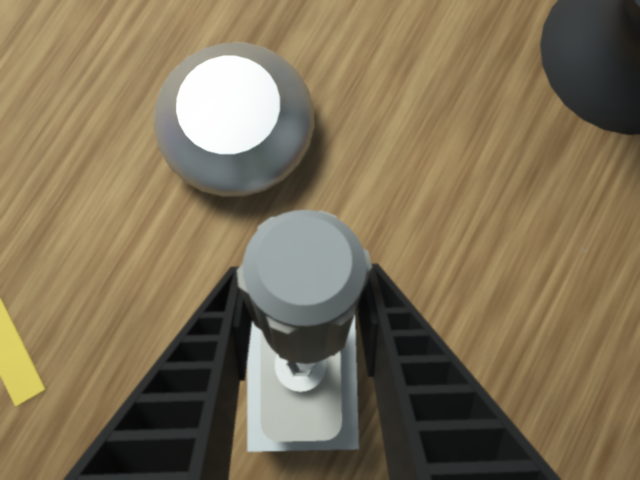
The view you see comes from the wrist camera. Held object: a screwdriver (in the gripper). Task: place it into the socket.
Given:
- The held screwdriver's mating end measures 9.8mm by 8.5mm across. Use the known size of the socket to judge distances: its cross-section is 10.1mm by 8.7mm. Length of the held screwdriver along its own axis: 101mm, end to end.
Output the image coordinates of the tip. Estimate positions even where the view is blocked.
(306, 358)
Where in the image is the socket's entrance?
(300, 364)
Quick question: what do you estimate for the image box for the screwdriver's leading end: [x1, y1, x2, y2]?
[295, 349, 317, 368]
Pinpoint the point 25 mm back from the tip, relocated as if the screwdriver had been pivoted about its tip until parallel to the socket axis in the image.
(304, 365)
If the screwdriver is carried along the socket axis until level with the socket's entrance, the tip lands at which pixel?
(306, 358)
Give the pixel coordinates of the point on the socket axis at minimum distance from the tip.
(300, 365)
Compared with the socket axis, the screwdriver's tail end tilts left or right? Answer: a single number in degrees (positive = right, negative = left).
1
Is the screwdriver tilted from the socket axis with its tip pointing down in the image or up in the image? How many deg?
15° down
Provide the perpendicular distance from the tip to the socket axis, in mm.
3.3
